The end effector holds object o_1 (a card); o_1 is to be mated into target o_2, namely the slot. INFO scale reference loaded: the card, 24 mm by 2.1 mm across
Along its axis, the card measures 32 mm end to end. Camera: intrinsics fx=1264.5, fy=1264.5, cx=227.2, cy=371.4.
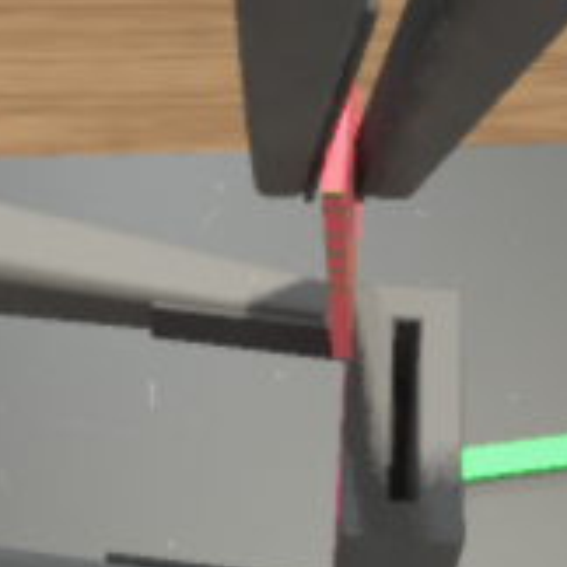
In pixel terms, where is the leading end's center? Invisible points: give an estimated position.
(347, 273)

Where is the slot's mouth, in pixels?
(405, 405)

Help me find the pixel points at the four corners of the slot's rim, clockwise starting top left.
(393, 317), (419, 319), (417, 501), (388, 499)

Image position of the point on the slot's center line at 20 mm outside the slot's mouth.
(424, 299)

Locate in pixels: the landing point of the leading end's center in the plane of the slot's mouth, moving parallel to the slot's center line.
(345, 292)

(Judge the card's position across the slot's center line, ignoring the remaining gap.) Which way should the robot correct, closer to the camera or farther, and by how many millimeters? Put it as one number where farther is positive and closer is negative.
-15.3 mm

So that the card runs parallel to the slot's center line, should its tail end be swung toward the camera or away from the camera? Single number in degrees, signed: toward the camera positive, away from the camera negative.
-6

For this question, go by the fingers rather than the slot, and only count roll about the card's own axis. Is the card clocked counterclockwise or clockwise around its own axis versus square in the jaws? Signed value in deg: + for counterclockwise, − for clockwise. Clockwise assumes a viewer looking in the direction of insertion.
-7

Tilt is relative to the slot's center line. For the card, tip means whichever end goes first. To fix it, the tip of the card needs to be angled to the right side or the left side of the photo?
It needs to be angled to the left side.

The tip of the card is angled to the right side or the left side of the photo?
It is angled to the right side.

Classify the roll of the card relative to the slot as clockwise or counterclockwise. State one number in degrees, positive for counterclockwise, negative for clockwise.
0

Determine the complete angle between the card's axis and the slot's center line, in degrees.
7
